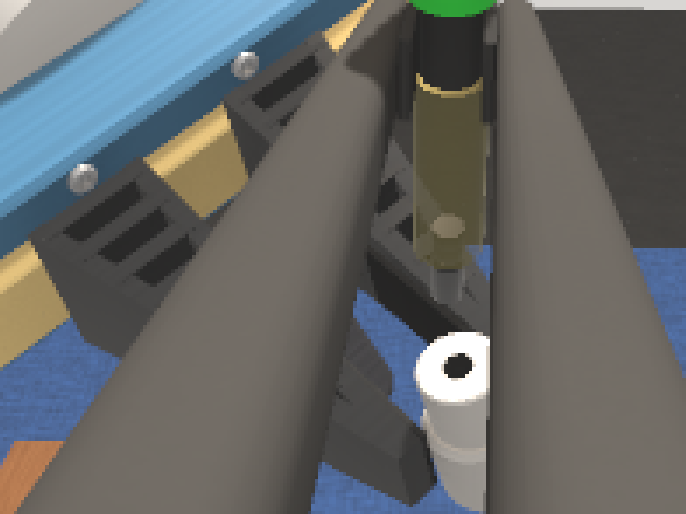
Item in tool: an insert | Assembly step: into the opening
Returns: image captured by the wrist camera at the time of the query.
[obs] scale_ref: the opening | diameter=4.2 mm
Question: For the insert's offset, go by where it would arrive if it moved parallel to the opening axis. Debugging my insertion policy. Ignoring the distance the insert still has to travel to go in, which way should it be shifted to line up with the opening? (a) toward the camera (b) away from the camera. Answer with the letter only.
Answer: b
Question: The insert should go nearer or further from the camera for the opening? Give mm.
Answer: Further, 1 mm.
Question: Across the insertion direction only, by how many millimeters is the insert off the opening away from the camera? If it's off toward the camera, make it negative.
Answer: -1 mm
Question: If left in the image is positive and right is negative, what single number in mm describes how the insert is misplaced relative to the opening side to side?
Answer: -2 mm
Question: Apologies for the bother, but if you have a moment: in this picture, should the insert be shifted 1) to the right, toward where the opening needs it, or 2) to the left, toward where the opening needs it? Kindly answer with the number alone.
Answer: 2
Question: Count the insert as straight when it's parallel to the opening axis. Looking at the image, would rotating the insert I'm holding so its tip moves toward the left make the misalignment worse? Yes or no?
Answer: Yes
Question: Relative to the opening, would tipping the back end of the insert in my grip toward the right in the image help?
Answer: No
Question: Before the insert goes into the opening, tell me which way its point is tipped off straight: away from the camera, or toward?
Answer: Away
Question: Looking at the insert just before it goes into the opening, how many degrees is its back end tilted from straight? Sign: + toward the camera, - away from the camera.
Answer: +3°
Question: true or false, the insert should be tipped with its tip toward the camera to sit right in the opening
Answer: true
